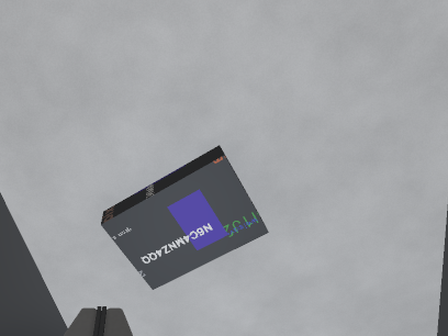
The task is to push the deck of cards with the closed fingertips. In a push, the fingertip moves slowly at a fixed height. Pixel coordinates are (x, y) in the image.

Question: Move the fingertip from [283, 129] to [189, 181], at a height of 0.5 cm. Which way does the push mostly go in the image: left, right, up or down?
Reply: left

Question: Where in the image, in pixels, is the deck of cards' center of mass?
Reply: [184, 221]

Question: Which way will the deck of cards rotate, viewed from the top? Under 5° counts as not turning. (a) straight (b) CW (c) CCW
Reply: c
